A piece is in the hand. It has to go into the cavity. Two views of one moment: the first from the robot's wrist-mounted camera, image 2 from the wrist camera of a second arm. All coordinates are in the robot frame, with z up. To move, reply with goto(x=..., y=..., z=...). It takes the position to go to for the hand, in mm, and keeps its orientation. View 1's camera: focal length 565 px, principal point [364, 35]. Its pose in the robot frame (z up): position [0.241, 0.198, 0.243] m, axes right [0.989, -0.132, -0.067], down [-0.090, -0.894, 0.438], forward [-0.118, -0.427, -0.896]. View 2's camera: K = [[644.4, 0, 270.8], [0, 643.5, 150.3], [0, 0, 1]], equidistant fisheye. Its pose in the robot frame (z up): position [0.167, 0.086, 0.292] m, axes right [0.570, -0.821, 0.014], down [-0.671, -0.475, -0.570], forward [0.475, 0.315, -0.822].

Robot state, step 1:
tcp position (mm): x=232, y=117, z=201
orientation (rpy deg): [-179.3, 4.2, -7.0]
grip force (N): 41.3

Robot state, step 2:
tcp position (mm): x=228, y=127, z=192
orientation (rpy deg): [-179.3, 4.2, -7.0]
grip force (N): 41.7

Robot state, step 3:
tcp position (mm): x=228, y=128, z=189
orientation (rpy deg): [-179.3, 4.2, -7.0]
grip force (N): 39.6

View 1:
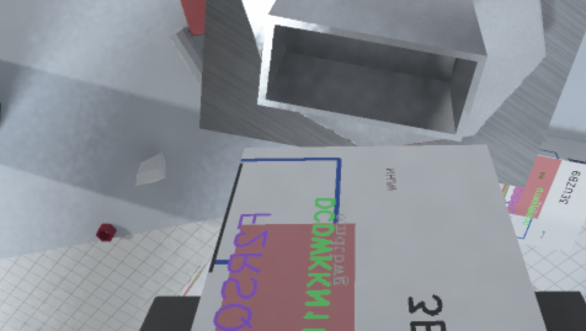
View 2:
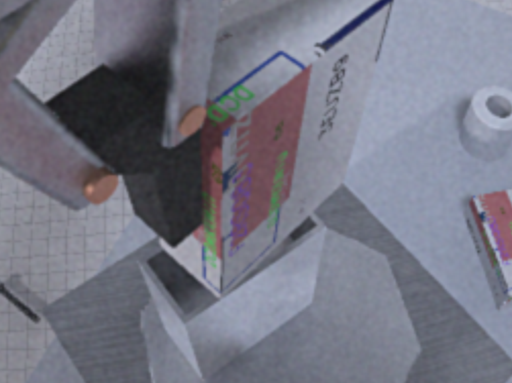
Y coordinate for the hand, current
128 mm
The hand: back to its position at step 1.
goto(x=232, y=117, z=201)
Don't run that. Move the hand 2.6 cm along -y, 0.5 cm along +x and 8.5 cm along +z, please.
goto(x=233, y=102, z=274)
